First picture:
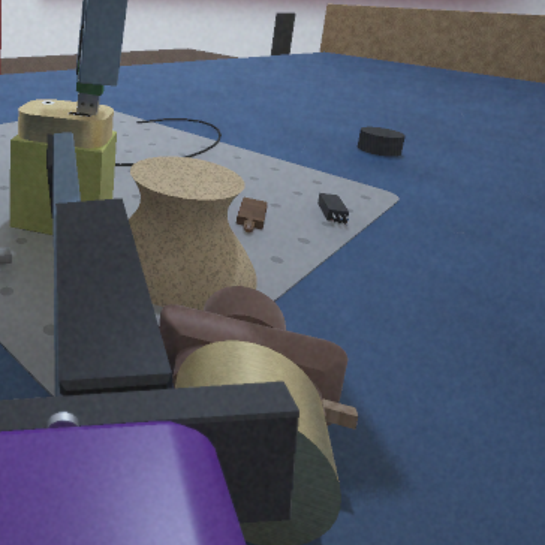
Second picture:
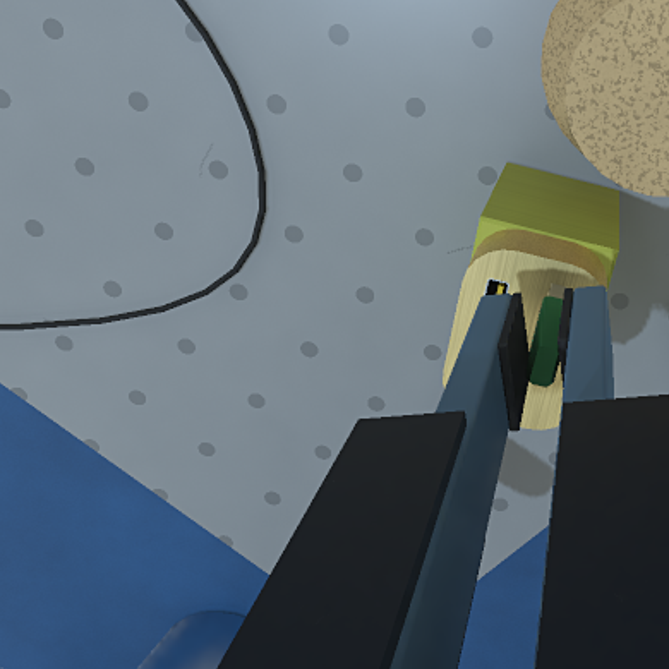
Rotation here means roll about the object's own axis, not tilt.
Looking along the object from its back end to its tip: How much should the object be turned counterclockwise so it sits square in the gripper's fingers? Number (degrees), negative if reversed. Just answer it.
20
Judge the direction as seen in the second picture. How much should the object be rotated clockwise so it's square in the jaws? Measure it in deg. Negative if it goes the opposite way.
-20
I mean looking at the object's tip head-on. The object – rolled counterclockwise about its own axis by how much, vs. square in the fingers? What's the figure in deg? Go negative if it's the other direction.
20
